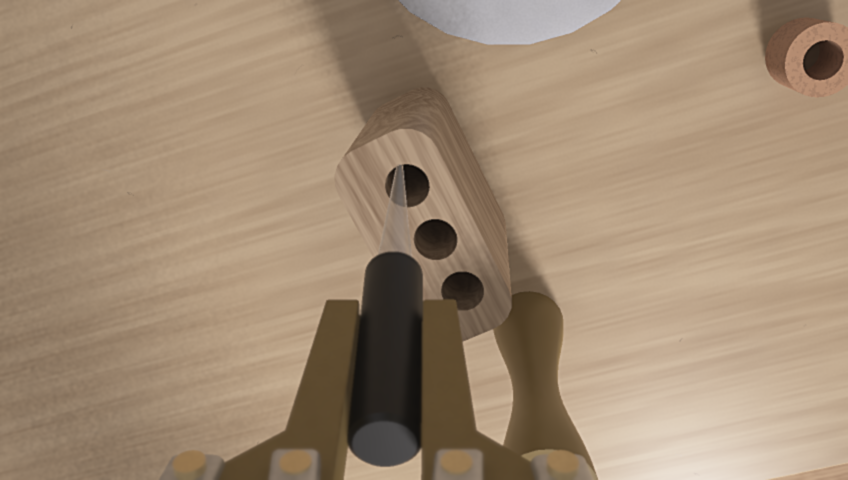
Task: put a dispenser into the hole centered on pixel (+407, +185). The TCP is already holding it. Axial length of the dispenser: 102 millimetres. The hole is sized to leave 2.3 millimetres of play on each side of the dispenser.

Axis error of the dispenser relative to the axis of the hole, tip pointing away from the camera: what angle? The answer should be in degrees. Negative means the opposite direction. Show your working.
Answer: If it were straight, the dispenser would be seen about 16° from end-on
It's seen about 27° from end-on
Its tail end leans 27 - 16 = 11° farther from the camera, so its tip points closer to the camera
Final answer: -11
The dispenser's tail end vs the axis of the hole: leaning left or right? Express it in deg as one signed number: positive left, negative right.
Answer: -8
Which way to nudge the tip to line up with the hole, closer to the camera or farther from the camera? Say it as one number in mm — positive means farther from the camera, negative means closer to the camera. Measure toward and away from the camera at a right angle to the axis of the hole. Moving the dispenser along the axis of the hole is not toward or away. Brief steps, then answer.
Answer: Tip at (399, 166), hole at (407, 185)
Gap along the axis ≈ 13.3 mm
Pushed straight in, it lands at (404, 155)
Its miss has a component of 27.9 px closer to the camera
Scale that way ≈ 3.3 px/mm
Offset = 27.9 / 3.3 = 8.5 mm
Final answer: 8.5
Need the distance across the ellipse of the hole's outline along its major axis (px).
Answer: 45 px
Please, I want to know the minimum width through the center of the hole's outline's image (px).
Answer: 43 px
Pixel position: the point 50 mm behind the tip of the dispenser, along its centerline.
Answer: (394, 268)
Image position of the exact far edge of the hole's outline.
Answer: (400, 206)
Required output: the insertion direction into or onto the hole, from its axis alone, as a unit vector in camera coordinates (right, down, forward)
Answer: [0.07, -0.35, 0.94]
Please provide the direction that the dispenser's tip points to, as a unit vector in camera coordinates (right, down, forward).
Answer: [-0.01, -0.54, 0.84]
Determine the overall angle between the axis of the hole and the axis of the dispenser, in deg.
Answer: 13 deg
